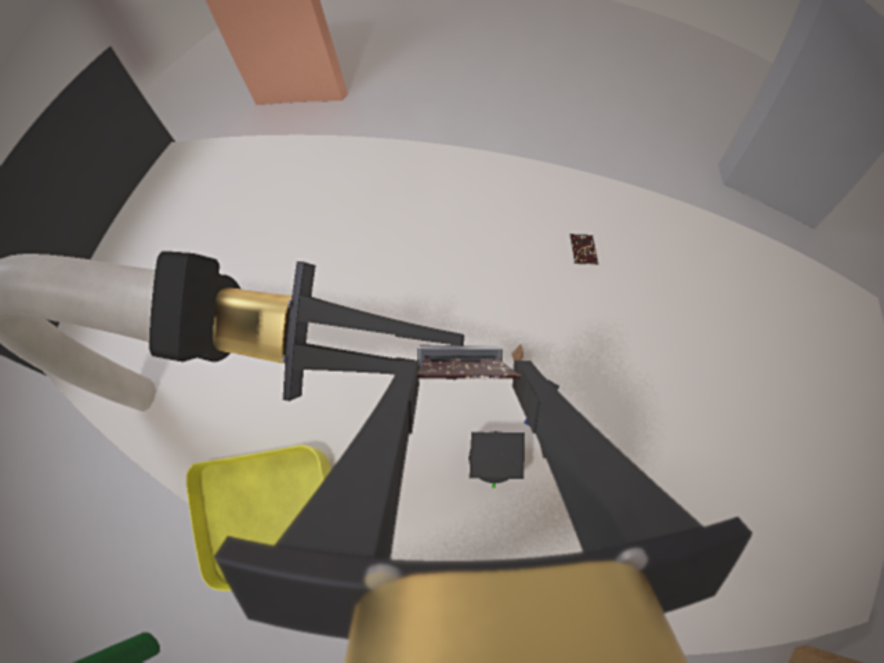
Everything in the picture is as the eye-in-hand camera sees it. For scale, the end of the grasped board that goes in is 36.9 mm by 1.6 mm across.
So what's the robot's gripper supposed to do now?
It's lined up and straight, so slide it straight in.

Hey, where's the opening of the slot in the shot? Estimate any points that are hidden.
[460, 357]

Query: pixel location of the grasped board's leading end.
[461, 360]

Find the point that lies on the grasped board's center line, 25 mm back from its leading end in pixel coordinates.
[464, 366]

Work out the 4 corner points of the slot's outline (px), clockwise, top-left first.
[424, 355], [495, 356], [495, 359], [424, 359]

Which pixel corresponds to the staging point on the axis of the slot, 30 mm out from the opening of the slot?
[463, 365]

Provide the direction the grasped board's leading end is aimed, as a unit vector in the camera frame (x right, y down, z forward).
[0.01, -0.04, 1.00]

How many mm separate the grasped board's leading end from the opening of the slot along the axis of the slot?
Can't tell exactly from nearly end-on: probably 5 to 26 mm. A side view would settle it.

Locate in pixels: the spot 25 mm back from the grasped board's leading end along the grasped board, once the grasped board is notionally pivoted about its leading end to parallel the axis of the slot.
[464, 366]

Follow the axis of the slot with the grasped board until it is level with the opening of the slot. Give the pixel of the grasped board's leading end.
[460, 357]

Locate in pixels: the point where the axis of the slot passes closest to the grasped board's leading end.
[461, 360]

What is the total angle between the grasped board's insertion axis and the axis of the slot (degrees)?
0.0
